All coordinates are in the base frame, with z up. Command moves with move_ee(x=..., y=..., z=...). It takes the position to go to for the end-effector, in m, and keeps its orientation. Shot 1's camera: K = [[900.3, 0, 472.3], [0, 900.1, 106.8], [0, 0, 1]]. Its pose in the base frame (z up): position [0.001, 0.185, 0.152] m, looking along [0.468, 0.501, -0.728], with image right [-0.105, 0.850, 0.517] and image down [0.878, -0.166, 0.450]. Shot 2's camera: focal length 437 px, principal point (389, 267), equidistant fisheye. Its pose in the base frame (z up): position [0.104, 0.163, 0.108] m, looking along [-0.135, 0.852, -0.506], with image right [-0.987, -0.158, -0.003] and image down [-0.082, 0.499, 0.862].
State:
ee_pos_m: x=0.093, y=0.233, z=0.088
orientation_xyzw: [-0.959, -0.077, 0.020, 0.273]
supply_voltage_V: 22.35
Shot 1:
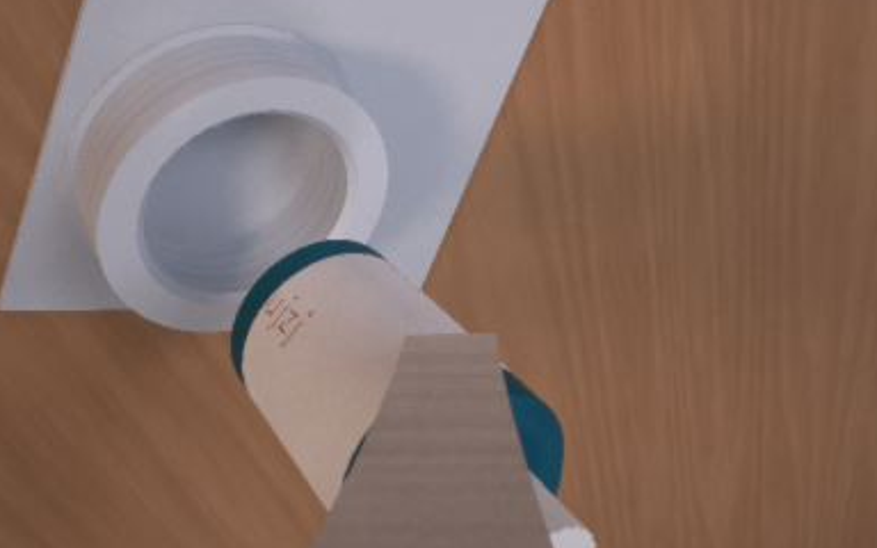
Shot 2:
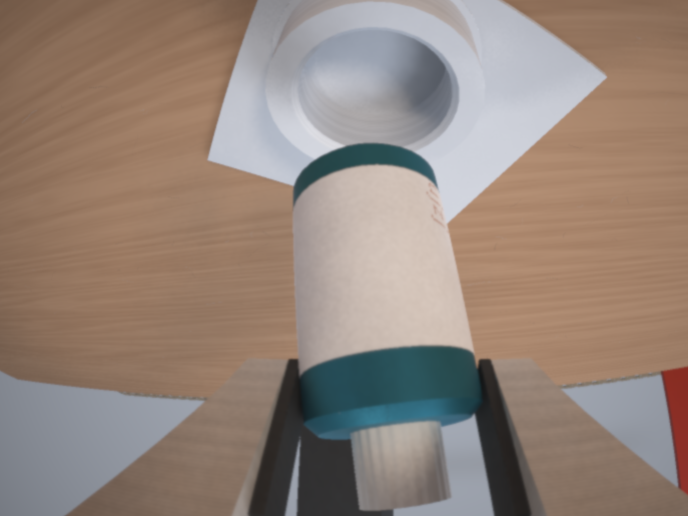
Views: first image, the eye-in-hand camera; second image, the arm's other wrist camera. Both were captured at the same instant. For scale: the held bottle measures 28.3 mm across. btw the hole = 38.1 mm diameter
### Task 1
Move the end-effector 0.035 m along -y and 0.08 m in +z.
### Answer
move_ee(x=0.093, y=0.198, z=0.168)
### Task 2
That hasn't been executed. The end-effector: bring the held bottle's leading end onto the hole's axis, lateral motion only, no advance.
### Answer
move_ee(x=0.091, y=0.234, z=0.088)
